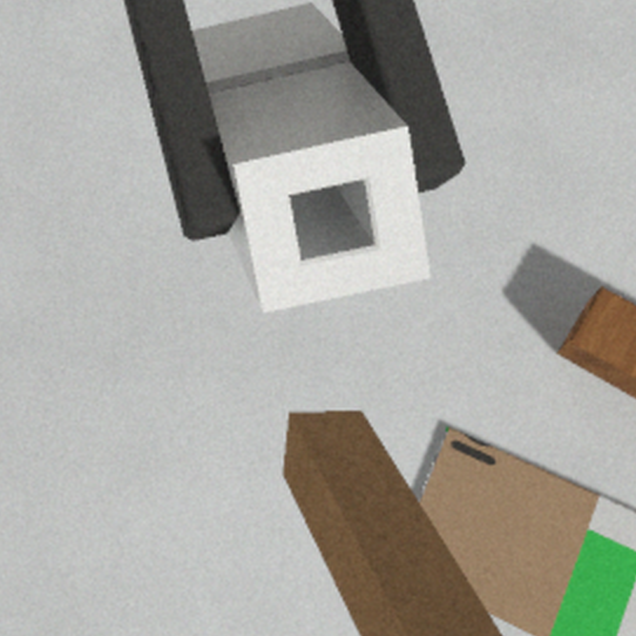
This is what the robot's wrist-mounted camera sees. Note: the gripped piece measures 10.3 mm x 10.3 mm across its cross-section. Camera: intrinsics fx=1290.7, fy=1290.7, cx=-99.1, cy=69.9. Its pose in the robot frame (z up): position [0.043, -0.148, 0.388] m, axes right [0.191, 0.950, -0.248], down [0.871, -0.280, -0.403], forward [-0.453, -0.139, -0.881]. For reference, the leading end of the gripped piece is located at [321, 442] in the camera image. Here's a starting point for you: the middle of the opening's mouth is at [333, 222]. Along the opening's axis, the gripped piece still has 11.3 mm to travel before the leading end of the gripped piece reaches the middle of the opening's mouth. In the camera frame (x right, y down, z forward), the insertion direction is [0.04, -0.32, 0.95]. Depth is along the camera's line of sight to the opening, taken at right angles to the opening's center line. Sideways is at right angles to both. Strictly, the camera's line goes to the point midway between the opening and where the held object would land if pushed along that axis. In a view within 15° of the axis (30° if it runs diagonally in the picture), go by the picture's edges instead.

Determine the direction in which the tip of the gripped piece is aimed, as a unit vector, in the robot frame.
[-0.70, -0.06, -0.71]
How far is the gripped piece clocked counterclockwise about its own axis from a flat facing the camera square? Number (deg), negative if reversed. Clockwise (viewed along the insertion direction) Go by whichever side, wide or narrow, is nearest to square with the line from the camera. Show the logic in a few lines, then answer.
Across its tip, its midline runs from [285, 443] to [358, 442]
Square to the camera, that would run from [288, 458] to [355, 427]
So it's rolled about 30° clockwise
Answer: -30
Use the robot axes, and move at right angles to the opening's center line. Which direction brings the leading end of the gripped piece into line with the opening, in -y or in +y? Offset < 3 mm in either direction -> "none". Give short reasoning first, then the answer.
Move right ≈ 15.6 mm, along [-0.14, 0.98, 0.14]
Move away from the camera ≈ -24.4 mm, along [0.70, 0.20, -0.69]
y: 15.6 × 0.98 + -24.4 × 0.2 = 10.4 mm
Answer: +y
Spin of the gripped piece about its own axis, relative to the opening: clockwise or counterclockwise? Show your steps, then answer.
Across its tip, its midline runs from [285, 443] to [358, 442]
Matched to the opening, that would run from [285, 451] to [358, 434]
So it's rolled about 14° clockwise
Answer: Clockwise
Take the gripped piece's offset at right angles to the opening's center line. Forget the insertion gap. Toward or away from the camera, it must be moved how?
Toward the camera
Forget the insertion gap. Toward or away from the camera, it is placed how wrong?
Too far away from the camera
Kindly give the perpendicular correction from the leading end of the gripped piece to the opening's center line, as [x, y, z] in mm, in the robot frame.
[-19.3, 10.5, 18.9]
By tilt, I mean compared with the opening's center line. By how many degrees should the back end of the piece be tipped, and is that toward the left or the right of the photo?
3°, toward the left.
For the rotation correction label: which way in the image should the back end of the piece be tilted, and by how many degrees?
Left, 3°
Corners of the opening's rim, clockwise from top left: [289, 196], [365, 180], [376, 246], [301, 262]
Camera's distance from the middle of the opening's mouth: 19.5 cm
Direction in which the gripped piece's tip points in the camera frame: [-0.01, -0.31, 0.95]
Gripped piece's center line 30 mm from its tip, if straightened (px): [388, 592]
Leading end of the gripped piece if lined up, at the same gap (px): [356, 258]
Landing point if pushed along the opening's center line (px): [301, 397]
